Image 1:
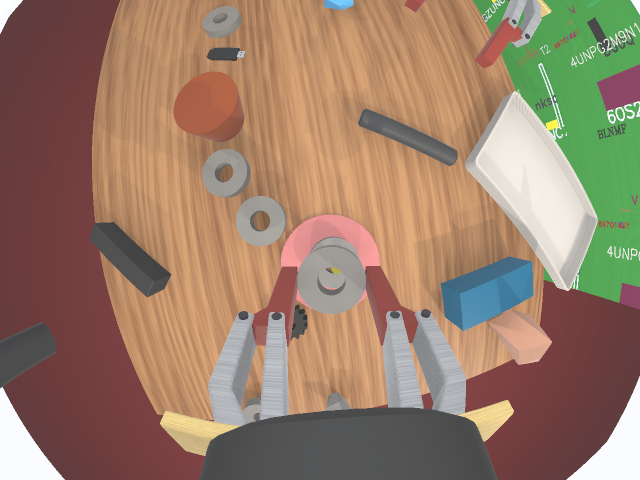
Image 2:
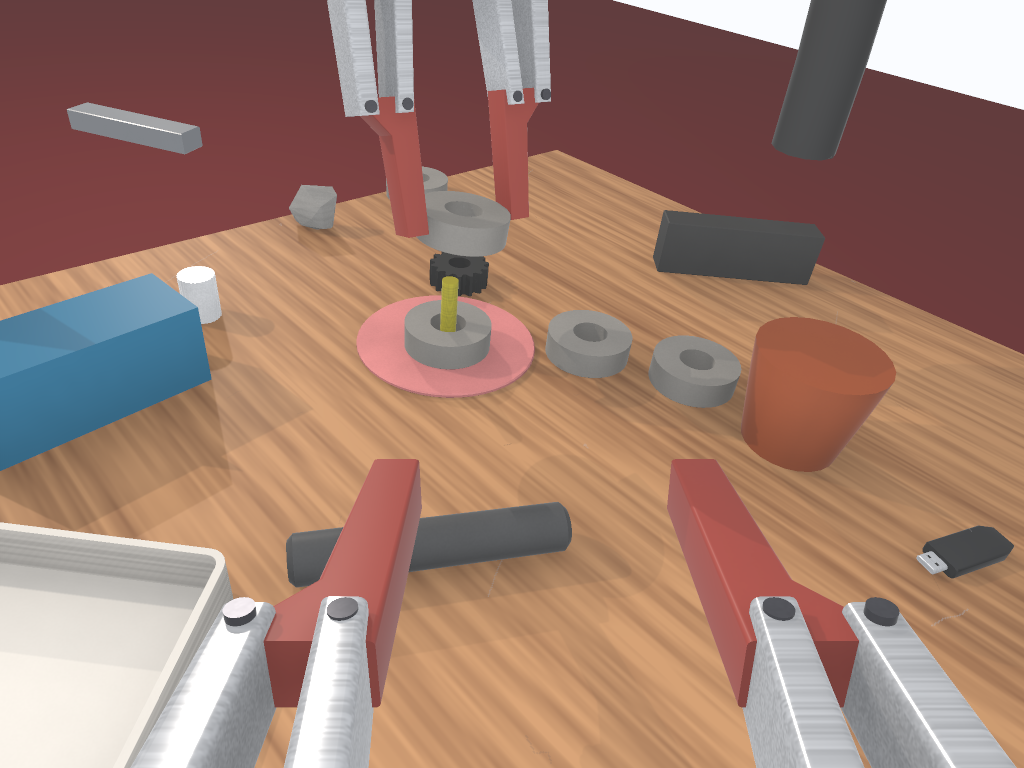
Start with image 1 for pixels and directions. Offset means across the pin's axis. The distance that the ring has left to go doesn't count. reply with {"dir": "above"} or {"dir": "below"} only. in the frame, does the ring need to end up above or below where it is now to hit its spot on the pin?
{"dir": "above"}
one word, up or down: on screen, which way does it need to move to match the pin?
up
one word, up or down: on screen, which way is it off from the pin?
down
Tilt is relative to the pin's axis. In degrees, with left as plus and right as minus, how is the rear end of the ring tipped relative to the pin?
+5°
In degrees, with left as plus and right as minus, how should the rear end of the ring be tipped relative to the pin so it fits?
-5°
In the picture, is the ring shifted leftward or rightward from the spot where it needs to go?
It's shifted leftward.
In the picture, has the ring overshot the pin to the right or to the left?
It has overshot to the left.
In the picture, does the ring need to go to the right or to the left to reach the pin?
It needs to go to the right.
